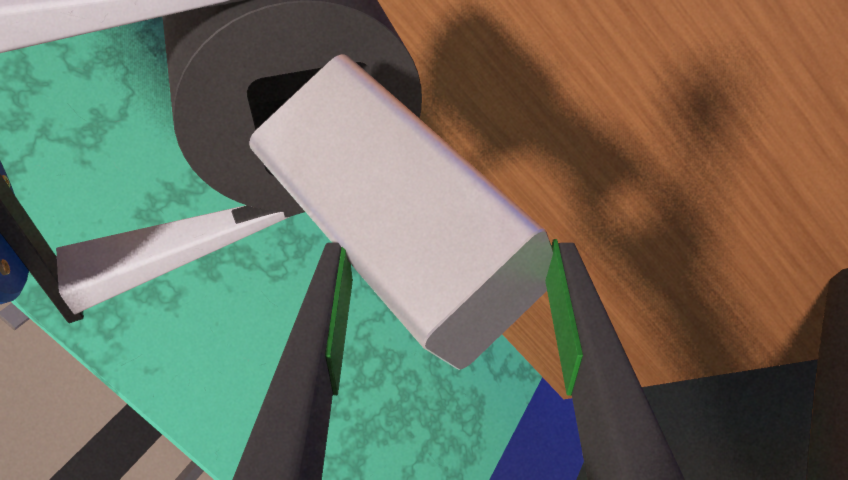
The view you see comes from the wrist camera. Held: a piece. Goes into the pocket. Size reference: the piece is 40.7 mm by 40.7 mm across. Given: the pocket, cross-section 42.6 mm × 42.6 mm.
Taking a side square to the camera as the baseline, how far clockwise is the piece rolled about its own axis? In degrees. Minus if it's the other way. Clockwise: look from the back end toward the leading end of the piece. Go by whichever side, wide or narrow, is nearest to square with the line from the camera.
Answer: +2
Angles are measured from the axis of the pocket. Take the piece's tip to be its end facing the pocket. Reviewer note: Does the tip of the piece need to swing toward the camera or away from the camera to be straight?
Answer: The tip needs to swing 8° away from the camera.
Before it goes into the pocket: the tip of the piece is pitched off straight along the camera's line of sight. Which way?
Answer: Toward the lens
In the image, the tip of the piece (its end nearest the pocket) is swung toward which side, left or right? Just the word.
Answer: left
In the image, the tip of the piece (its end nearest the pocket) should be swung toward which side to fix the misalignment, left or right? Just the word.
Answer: right
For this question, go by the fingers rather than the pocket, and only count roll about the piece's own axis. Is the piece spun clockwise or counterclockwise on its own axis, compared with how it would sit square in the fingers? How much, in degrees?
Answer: 22° counterclockwise
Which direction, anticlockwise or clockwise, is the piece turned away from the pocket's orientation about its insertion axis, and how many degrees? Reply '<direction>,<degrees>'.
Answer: anticlockwise,26
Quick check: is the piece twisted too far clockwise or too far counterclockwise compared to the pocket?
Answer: counterclockwise
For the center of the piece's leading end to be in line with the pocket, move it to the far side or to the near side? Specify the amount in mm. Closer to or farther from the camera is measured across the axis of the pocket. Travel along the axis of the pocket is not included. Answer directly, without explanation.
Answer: 9.9 mm to the far side
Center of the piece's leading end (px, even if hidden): [324, 129]
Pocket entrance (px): [316, 122]
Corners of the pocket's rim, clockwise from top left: [243, 80], [371, 59], [377, 157], [267, 180]
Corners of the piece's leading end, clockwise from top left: [244, 141], [342, 49], [390, 120], [308, 197]
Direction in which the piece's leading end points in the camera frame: [-0.62, -0.64, 0.45]
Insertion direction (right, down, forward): [-0.33, -0.70, 0.63]
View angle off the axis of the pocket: 37°
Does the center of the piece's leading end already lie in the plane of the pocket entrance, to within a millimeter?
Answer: No
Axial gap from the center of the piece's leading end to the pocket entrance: 18.1 mm
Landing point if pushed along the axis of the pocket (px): [312, 98]
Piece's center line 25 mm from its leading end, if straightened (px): [342, 178]
